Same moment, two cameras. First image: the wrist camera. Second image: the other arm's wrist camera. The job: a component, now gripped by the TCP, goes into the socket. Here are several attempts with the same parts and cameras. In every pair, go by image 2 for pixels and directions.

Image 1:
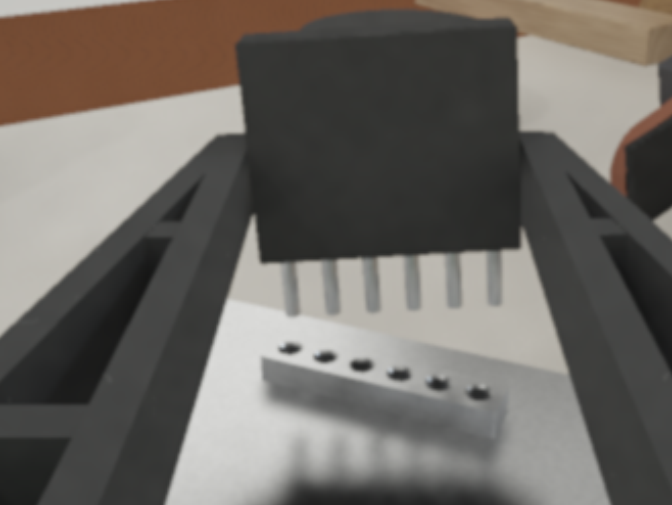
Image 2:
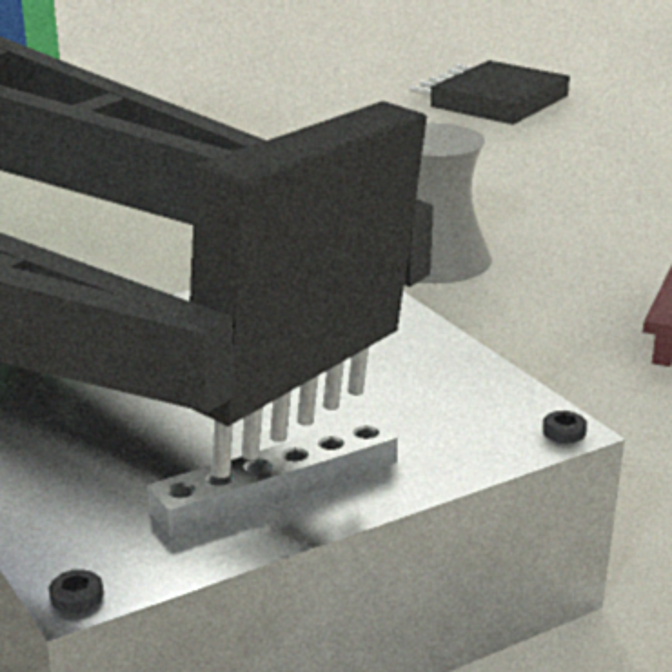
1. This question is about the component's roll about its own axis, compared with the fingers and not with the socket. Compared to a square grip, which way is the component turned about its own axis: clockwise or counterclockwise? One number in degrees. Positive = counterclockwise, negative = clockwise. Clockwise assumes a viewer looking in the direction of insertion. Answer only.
-0.1
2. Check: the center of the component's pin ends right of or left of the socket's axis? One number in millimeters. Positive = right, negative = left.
+1.9
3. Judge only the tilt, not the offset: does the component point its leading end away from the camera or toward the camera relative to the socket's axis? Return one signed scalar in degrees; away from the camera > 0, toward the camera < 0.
+0.2
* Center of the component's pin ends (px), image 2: (291, 429)
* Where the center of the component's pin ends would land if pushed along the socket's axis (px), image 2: (292, 476)

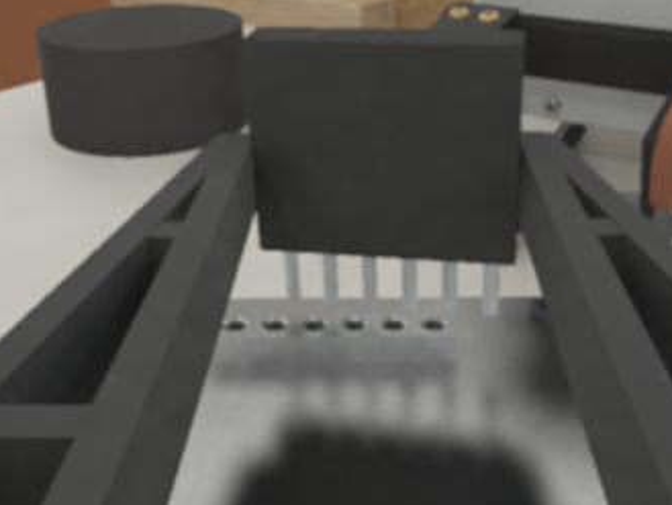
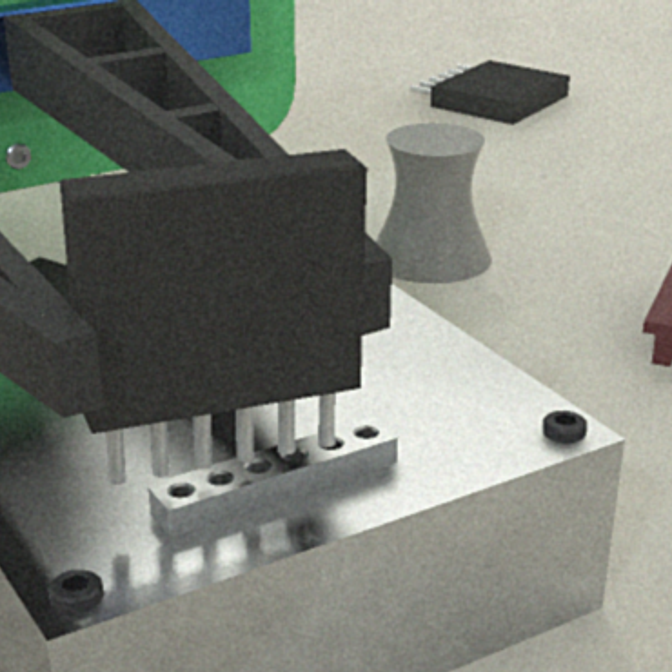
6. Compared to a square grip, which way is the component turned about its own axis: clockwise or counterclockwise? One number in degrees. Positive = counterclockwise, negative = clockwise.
-10.2
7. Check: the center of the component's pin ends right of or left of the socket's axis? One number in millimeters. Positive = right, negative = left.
-6.2
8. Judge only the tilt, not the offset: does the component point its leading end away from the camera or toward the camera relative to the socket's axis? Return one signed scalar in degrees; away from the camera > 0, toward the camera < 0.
-1.1
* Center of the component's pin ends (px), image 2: (224, 461)
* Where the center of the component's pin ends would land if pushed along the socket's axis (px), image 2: (225, 478)
